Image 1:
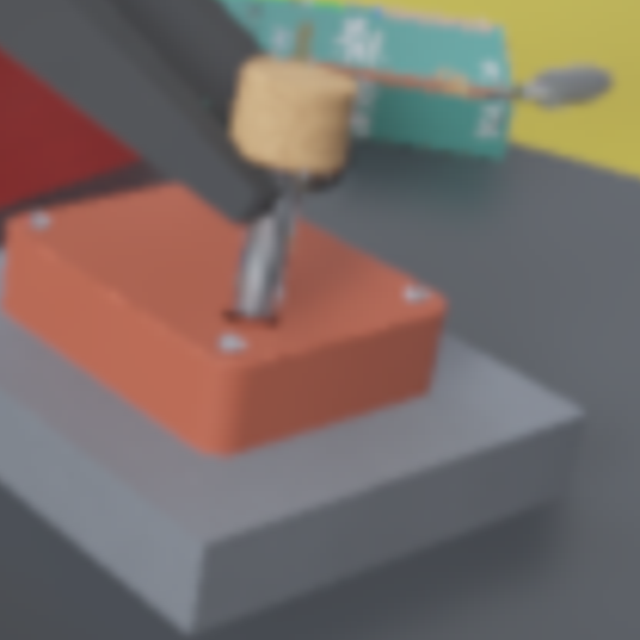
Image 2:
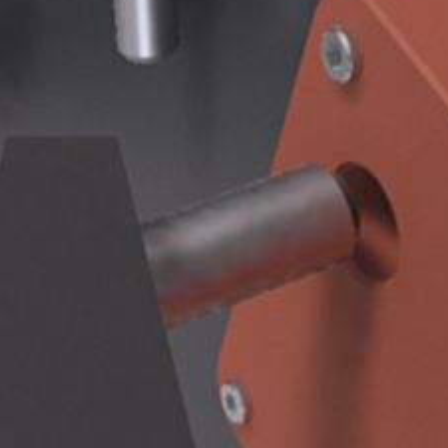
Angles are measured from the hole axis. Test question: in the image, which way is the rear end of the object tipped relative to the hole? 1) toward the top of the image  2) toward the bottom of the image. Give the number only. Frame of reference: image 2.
2
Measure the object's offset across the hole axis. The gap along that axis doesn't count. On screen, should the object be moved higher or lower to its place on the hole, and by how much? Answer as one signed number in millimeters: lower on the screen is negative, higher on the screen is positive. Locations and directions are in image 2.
-1.9 mm
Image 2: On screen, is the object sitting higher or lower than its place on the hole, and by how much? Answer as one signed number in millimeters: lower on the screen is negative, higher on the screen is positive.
+1.9 mm
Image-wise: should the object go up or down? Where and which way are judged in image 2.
Down
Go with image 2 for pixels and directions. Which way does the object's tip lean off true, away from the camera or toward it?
Toward
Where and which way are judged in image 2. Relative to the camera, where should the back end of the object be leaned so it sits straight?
Toward the camera
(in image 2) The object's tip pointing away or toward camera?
toward
